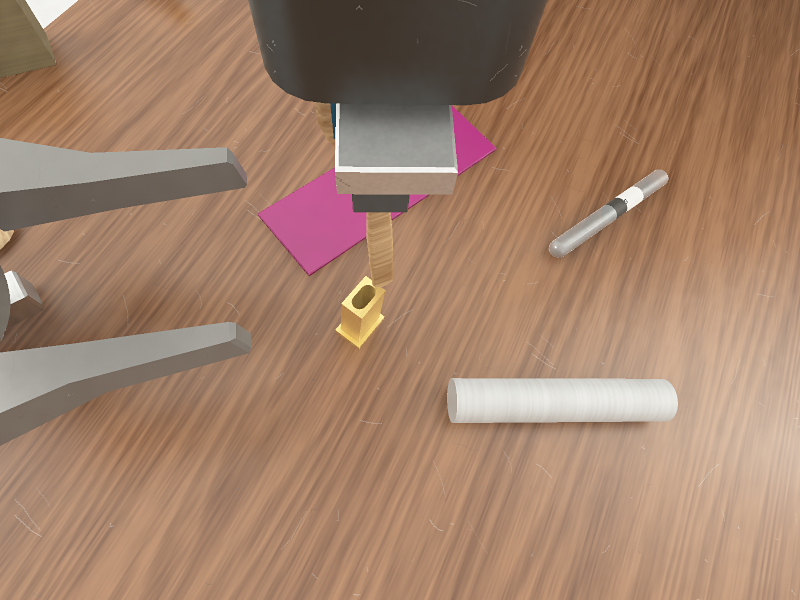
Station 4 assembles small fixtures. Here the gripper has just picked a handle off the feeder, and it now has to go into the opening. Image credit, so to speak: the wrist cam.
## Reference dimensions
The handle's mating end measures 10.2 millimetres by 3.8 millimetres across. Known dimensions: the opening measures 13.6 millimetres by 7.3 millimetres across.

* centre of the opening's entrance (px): (363, 296)
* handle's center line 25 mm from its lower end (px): (381, 261)
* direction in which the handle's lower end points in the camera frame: [0.00, 0.35, 0.94]
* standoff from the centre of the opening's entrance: 1.3 mm
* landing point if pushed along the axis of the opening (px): (382, 285)
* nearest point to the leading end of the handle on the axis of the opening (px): (363, 295)
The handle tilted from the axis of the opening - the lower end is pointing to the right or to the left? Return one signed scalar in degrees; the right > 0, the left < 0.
6
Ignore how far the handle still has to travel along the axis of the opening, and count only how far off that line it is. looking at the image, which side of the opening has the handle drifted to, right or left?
right
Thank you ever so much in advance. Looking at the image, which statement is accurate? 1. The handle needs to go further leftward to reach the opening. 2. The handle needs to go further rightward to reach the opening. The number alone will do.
1
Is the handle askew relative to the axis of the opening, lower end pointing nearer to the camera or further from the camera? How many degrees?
further, 3°
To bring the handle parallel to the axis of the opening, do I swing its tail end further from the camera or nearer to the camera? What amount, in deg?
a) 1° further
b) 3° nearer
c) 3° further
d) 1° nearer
c
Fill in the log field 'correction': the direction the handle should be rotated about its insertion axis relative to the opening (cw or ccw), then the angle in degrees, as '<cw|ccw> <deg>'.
ccw 31
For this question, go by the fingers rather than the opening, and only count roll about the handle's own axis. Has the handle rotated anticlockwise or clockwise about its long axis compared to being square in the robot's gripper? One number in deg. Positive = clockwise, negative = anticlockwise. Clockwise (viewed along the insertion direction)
-20
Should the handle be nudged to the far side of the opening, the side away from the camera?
No
